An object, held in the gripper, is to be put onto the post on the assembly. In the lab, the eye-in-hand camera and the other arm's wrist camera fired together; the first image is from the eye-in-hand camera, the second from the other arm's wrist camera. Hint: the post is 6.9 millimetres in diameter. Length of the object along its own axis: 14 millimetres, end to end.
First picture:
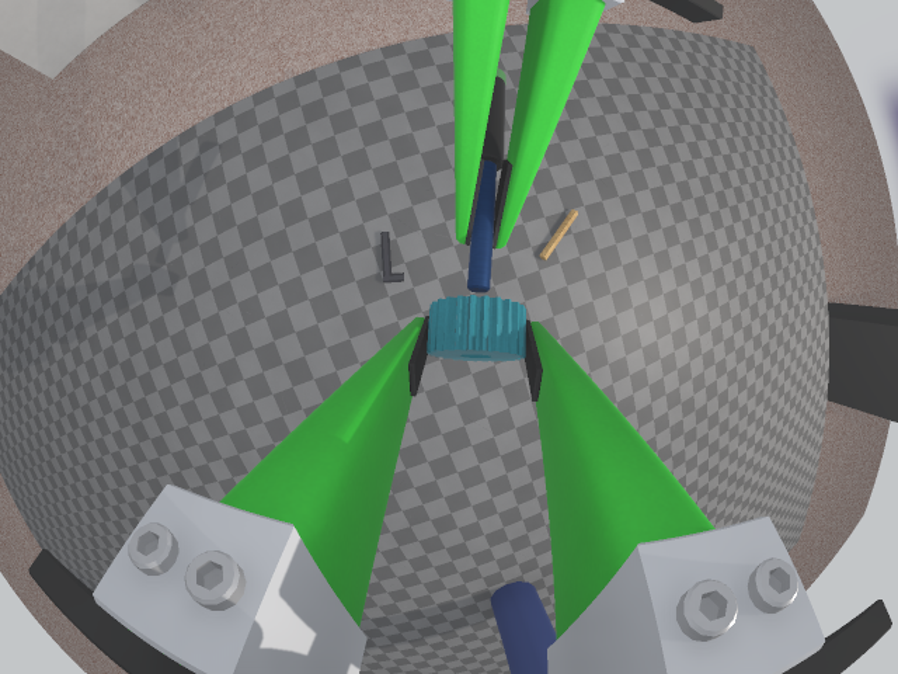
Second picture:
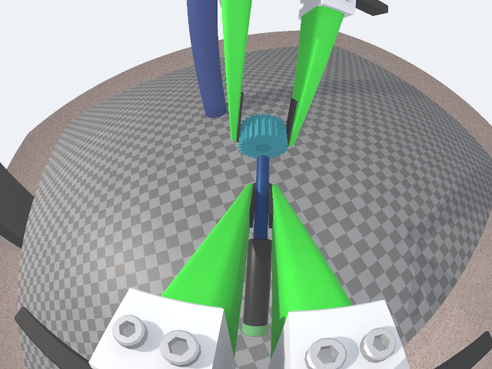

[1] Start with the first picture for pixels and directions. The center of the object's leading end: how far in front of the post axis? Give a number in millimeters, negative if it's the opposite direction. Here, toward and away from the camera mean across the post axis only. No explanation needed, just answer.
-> 0.8
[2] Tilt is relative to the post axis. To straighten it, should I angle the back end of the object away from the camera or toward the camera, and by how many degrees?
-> Away from the camera, 3 degrees
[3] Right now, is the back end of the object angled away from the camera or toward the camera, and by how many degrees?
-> Toward the camera, 3 degrees
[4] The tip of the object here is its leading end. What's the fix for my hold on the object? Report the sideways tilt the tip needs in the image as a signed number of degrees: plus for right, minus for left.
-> 2°
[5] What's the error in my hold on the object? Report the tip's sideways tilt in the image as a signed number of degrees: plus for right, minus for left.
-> -2°
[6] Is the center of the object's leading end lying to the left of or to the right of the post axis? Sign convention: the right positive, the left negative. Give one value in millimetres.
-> 0.3
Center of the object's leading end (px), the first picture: (477, 308)
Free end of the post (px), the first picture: (478, 290)
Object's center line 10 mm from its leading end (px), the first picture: (476, 342)
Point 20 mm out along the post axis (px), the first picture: (472, 358)
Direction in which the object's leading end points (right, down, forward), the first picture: [0.05, -0.98, 0.20]
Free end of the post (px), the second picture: (263, 157)
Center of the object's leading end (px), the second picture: (263, 148)
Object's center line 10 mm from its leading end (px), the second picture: (262, 133)
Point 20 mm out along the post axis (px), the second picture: (263, 129)
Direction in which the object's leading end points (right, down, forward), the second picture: [-0.03, 0.93, -0.36]
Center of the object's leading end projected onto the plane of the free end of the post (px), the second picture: (262, 156)
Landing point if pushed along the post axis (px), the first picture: (479, 290)
